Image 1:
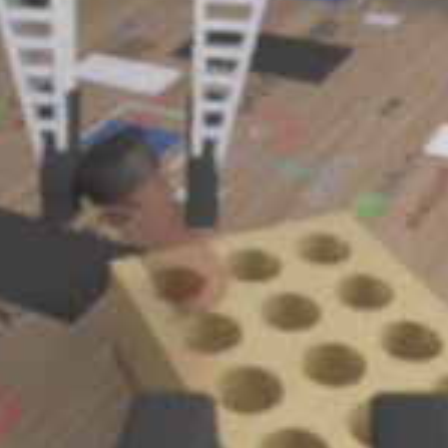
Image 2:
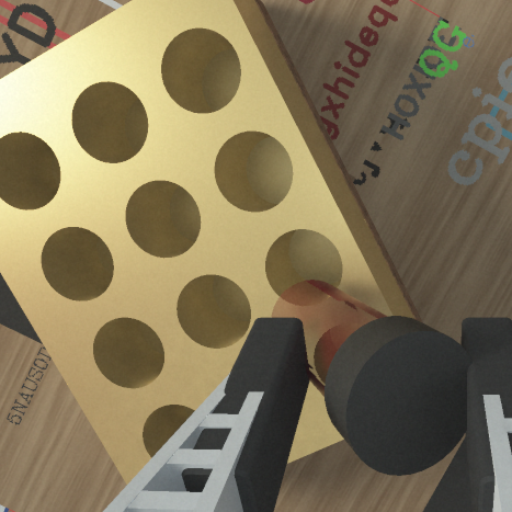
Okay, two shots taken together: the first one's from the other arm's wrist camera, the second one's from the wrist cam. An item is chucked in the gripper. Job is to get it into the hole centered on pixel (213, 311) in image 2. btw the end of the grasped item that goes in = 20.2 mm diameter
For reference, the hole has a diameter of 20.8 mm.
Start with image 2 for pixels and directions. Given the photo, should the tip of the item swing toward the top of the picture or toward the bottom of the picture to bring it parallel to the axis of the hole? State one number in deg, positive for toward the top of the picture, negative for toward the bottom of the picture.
1
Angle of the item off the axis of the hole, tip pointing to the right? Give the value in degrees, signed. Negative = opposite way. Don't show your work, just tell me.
-30
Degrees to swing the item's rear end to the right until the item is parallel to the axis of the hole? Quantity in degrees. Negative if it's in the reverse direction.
-30
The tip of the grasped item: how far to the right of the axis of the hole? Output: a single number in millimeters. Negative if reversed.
27.5
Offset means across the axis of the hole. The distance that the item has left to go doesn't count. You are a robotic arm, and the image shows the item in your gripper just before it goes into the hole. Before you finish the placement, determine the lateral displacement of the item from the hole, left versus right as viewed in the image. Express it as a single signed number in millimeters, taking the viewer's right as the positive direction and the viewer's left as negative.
+27.5 mm
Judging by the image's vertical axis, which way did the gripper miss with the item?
Up
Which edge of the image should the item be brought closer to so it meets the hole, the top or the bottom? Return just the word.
bottom
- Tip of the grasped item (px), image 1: [204, 294]
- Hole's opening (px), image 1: [289, 311]
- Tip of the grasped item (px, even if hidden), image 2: [308, 317]
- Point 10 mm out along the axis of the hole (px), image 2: [198, 323]
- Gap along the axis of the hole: 5.6 mm
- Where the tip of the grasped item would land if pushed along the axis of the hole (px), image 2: [313, 311]
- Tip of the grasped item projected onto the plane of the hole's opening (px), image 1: [203, 309]
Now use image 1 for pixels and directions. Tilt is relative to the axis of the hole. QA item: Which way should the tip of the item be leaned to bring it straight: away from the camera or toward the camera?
The tip should be leaned 2° toward the camera.
